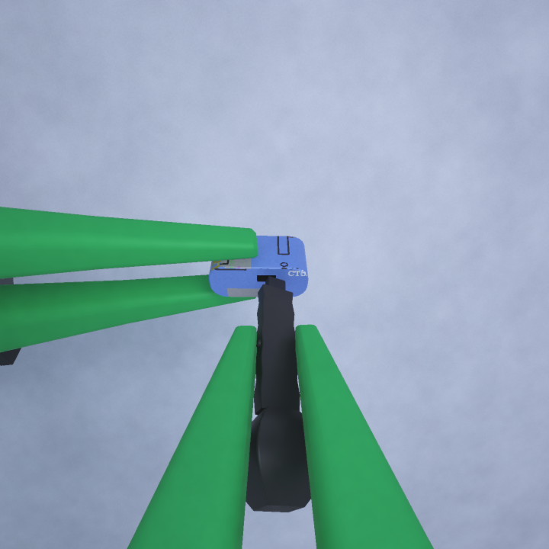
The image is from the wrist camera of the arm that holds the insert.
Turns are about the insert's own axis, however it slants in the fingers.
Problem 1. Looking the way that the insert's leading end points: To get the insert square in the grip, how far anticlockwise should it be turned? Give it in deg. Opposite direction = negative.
24.7

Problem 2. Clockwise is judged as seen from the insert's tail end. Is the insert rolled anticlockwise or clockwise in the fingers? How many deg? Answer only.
clockwise, 24.7°

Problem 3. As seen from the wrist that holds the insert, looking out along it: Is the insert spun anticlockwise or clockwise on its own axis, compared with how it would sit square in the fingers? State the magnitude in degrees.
clockwise, 24.7°
